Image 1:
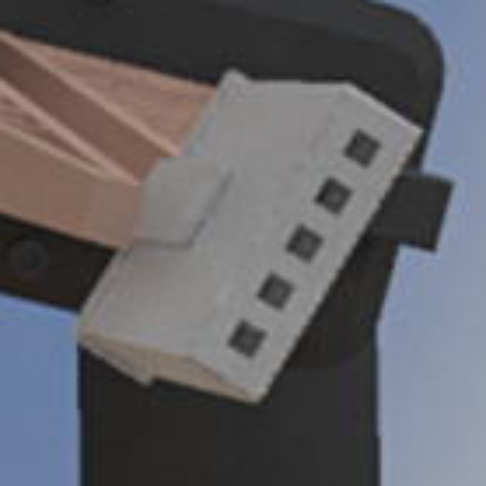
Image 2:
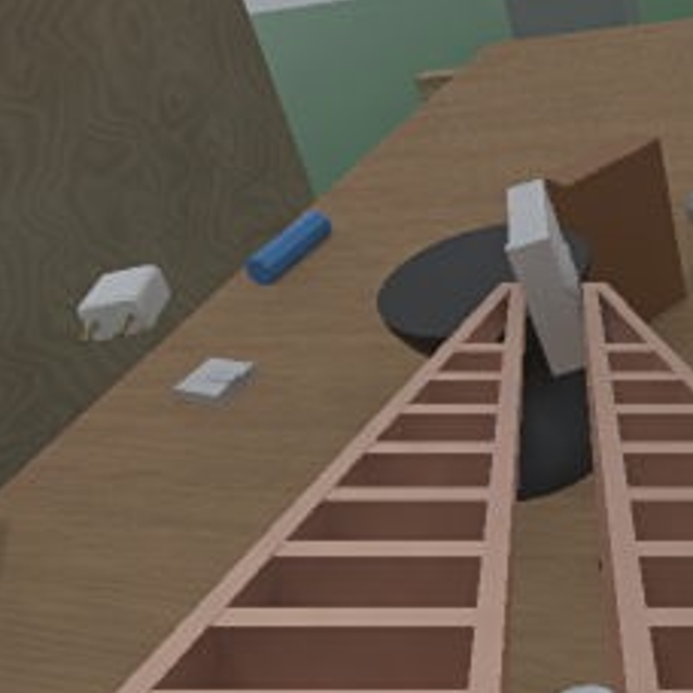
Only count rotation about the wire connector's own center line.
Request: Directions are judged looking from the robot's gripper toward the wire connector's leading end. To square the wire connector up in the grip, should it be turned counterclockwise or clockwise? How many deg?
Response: clockwise, 18 degrees

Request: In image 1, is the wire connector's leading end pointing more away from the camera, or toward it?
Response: toward
